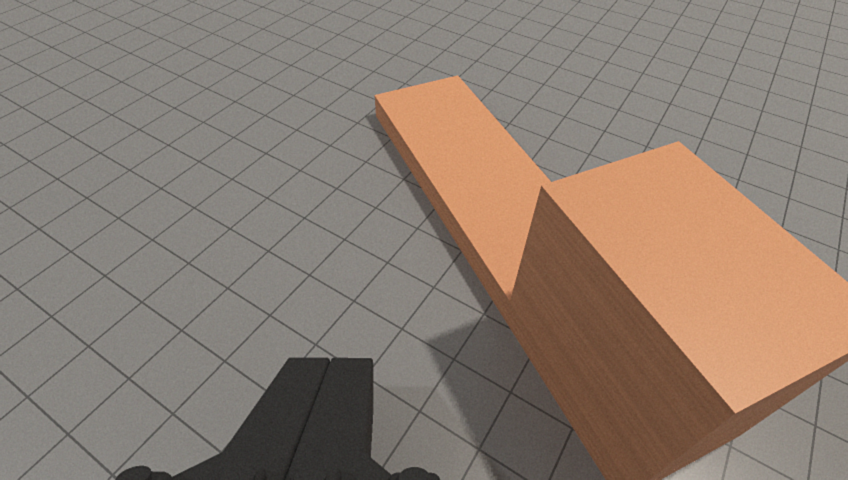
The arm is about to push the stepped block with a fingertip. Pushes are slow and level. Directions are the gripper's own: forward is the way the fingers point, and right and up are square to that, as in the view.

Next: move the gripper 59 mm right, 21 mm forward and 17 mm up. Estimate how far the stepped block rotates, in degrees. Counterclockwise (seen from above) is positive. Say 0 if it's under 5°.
0

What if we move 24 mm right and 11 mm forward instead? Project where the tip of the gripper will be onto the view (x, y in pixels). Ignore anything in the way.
(429, 364)

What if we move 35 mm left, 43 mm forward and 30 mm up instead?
(238, 225)

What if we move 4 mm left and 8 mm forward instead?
(321, 369)
